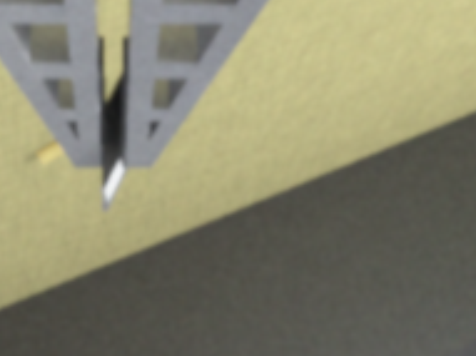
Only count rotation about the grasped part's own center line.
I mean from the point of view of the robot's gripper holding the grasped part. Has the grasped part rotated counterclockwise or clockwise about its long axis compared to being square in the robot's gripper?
clockwise

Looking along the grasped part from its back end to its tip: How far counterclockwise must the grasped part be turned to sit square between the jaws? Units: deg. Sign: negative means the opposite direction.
23
